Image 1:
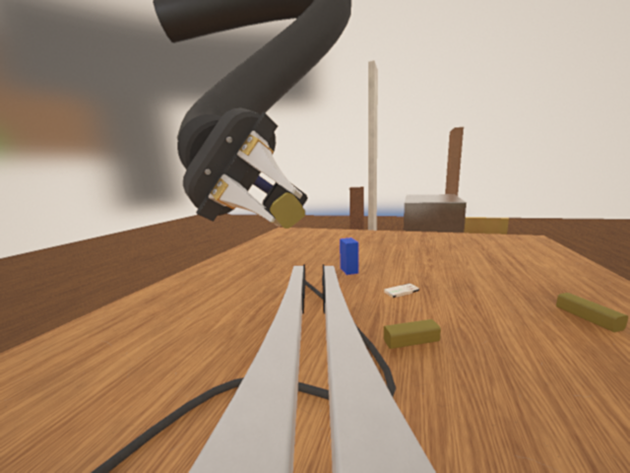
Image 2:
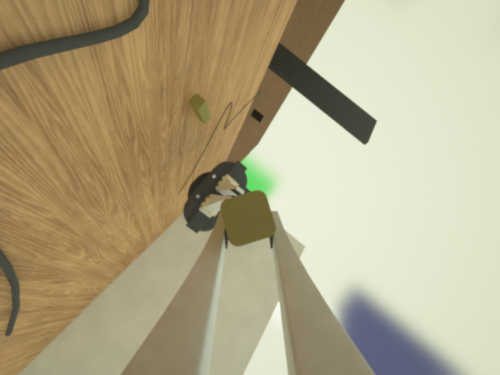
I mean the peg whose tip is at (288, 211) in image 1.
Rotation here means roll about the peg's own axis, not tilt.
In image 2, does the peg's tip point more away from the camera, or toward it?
Away

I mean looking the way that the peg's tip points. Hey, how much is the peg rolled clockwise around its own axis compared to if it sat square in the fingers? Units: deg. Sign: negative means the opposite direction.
-16.5

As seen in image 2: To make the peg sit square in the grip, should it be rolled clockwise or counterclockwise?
Clockwise

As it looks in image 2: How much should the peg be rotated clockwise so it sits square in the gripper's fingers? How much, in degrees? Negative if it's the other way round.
16.5

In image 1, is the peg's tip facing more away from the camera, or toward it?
Toward

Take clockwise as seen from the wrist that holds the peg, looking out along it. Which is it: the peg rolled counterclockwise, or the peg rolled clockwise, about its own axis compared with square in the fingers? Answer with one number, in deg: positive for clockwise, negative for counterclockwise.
-16.5
